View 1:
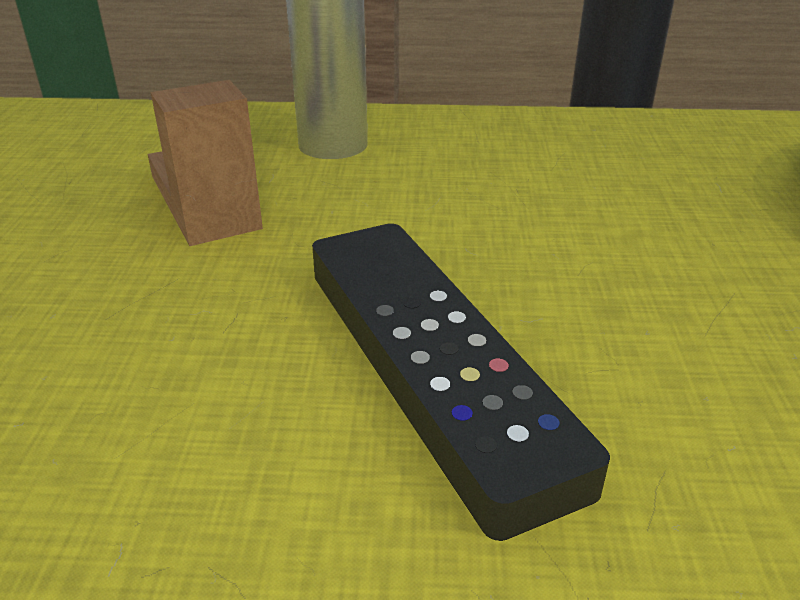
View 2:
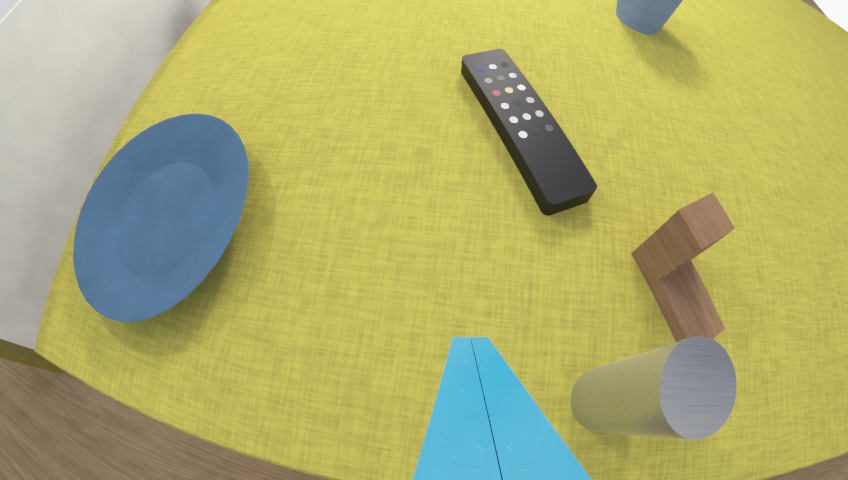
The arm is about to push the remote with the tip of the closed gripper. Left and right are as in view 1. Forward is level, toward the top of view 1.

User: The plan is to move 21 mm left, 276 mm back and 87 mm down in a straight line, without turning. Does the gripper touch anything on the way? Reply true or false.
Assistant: false
